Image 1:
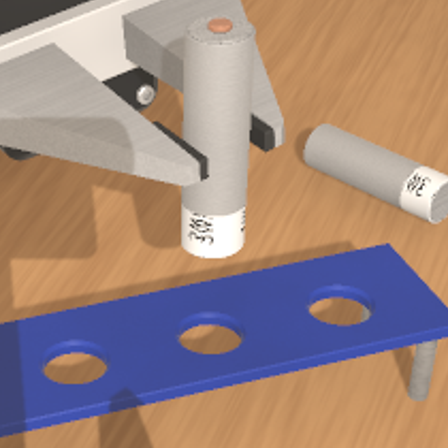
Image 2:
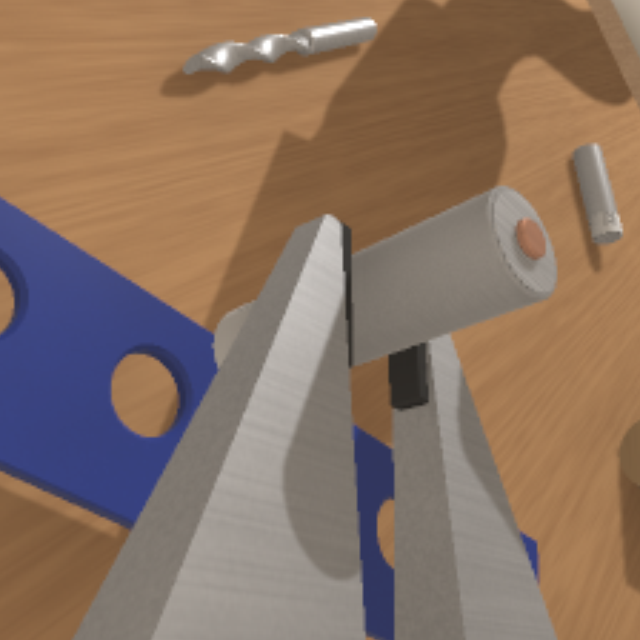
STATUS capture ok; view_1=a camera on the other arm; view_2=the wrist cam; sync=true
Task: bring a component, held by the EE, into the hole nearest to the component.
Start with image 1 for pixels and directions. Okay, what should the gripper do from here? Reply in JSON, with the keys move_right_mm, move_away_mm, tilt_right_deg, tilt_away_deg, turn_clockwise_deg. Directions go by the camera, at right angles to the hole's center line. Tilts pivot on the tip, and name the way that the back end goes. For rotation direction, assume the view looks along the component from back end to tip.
{"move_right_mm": 0.3, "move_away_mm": 0.2, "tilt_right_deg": 0, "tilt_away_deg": 0, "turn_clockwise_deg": 0}
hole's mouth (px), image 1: (210, 332)
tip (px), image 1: (212, 242)
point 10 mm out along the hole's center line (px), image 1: (211, 298)
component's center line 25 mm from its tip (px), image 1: (215, 142)
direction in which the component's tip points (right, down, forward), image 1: [0.04, 0.74, 0.67]
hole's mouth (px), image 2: (152, 391)
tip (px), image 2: (248, 354)
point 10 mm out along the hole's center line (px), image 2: (187, 377)
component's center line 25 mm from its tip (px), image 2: (367, 305)
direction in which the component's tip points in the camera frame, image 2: [-0.72, 0.35, 0.60]
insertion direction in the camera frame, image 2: [-0.72, 0.35, 0.60]
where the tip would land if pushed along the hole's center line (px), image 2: (154, 392)
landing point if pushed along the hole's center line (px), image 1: (209, 333)
